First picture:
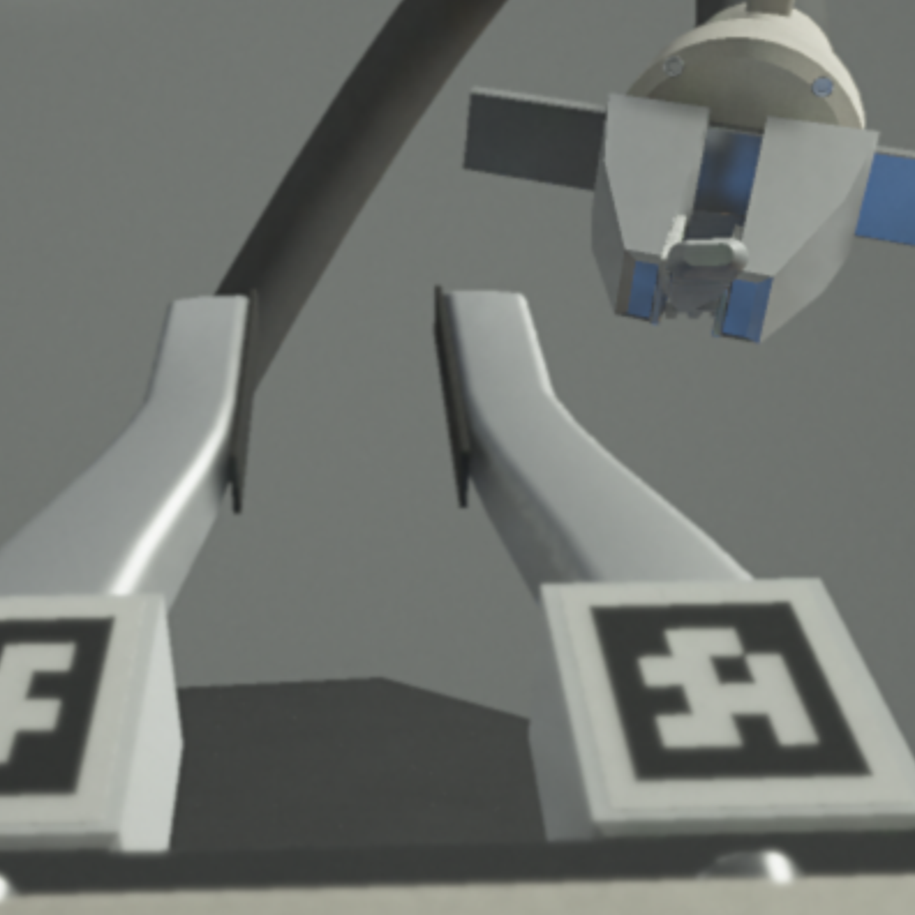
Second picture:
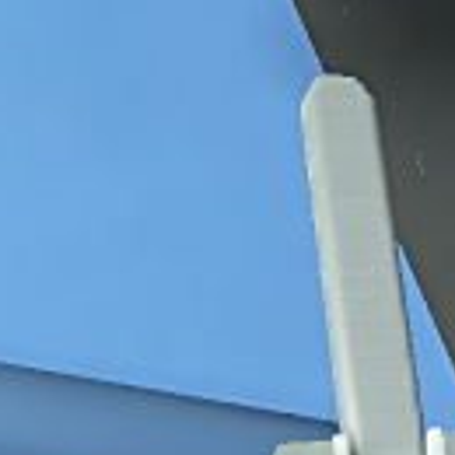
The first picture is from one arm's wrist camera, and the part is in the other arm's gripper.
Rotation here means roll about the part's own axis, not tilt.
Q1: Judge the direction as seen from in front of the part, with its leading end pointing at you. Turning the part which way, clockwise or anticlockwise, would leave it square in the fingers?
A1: Clockwise

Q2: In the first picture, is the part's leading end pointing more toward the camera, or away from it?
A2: Toward

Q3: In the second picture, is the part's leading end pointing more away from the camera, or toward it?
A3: Away

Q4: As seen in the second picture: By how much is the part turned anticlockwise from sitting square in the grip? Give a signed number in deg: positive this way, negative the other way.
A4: -14

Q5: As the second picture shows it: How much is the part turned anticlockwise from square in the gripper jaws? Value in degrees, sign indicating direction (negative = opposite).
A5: -14
